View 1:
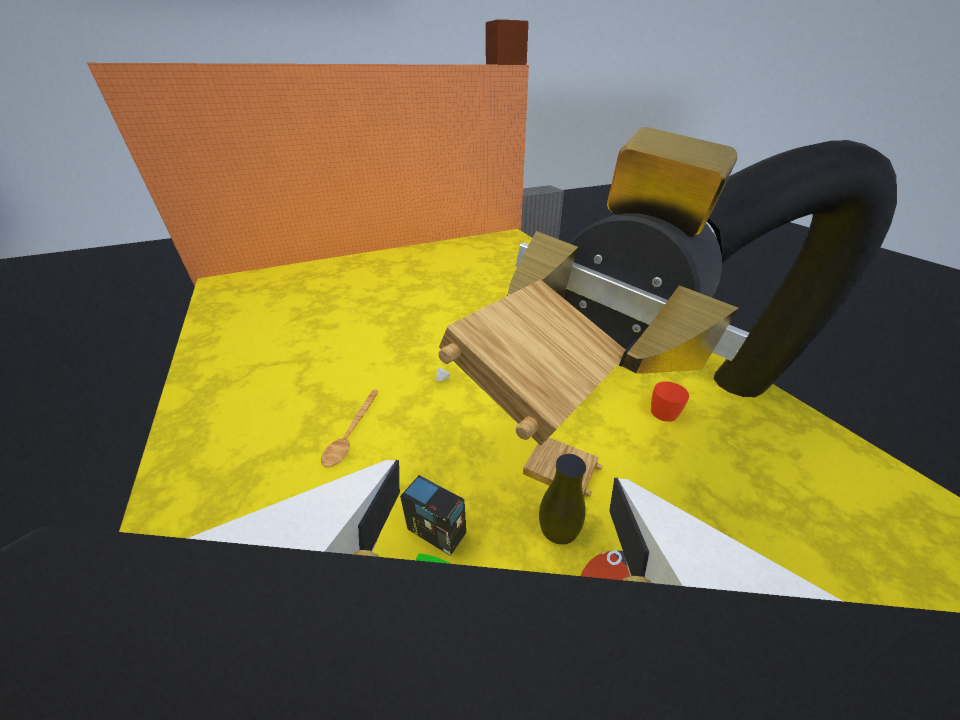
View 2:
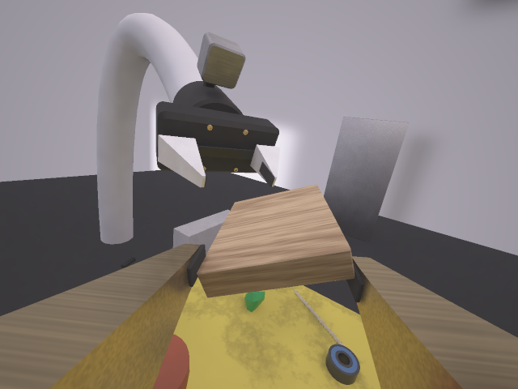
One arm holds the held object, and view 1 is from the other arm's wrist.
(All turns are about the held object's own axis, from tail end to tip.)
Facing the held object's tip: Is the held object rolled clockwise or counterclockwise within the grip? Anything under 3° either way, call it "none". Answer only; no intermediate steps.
clockwise
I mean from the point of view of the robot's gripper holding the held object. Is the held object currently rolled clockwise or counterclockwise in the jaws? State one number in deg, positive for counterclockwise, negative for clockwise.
+16.4
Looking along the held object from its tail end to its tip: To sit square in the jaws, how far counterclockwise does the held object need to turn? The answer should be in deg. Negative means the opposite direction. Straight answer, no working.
-16.4
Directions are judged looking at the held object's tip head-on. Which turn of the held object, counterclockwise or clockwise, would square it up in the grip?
counterclockwise
